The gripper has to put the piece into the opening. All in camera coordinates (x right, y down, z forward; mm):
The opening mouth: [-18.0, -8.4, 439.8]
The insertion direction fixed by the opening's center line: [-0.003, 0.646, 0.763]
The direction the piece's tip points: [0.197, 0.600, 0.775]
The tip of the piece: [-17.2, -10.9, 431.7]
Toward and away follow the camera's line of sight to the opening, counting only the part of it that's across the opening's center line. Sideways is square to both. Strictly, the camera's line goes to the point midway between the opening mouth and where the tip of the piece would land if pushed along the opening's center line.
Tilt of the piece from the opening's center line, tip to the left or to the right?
right

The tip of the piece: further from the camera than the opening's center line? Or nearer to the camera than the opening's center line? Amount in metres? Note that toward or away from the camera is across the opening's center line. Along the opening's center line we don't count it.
nearer, 0.0034 m

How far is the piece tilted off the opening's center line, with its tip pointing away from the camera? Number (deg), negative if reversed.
+2

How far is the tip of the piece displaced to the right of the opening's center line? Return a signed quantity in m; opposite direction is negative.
+0.0005
